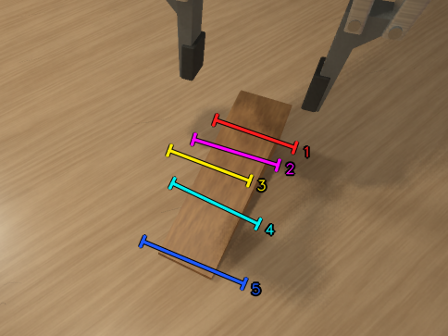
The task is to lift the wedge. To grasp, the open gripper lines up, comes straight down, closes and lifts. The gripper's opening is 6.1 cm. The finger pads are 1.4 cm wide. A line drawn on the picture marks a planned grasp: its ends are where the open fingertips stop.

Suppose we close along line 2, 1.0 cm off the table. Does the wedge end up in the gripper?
Yes
